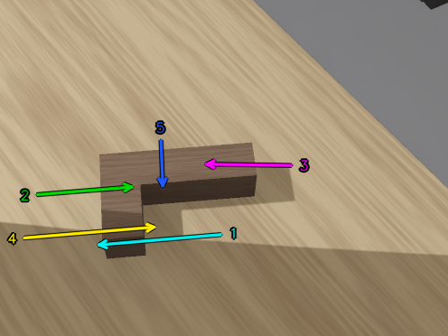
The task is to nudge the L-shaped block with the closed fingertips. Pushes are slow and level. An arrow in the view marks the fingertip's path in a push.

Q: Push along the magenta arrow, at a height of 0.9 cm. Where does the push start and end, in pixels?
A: From (291, 165) to (206, 164)

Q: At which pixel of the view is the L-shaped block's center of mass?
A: (163, 187)

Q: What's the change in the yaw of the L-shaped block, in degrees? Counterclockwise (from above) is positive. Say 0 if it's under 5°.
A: 17
